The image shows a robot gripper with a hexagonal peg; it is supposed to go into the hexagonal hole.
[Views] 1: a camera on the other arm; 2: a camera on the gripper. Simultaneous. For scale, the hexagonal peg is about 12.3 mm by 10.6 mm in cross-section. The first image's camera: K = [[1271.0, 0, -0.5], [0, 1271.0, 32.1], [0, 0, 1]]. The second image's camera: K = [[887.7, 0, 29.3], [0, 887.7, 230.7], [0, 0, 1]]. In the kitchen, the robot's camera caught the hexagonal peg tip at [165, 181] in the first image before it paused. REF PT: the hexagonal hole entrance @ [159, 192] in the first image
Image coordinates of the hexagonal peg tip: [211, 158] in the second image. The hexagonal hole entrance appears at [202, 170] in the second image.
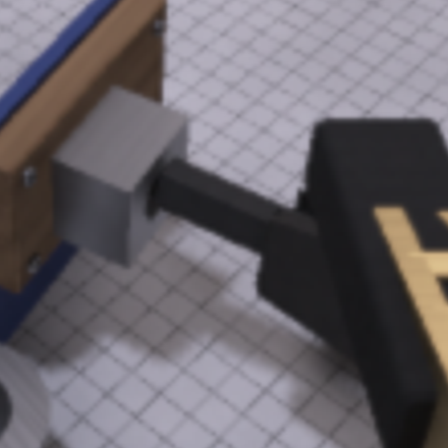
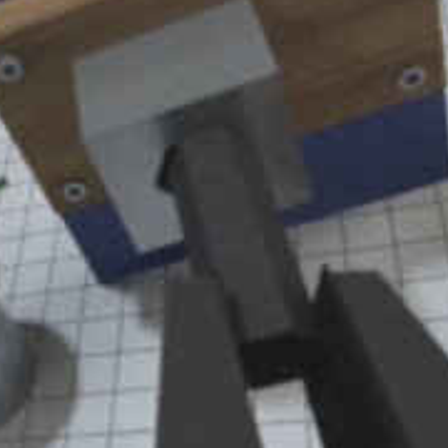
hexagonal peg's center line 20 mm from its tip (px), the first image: [251, 221]
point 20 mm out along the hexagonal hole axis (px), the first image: [244, 229]
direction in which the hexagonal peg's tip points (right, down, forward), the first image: [-0.84, -0.36, 0.42]
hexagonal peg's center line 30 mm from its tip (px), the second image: [266, 342]
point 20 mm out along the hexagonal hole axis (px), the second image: [231, 281]
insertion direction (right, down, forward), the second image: [-0.04, -0.71, 0.70]
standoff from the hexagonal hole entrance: 0.04 cm
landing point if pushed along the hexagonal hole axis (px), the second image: [210, 156]
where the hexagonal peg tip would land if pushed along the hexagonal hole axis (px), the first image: [163, 181]

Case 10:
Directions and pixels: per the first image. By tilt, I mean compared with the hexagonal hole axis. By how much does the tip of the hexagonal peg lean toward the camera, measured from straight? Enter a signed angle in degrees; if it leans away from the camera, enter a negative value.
3°

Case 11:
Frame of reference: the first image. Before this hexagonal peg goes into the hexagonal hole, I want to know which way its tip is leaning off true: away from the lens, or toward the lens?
Toward the lens

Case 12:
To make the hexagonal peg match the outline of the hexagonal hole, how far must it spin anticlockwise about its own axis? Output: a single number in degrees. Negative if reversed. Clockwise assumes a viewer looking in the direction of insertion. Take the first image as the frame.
+2

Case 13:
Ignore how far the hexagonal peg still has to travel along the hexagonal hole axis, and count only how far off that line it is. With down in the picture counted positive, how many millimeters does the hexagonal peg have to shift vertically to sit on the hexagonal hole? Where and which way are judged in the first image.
2.6 mm

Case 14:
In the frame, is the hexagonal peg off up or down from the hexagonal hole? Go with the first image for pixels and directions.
up
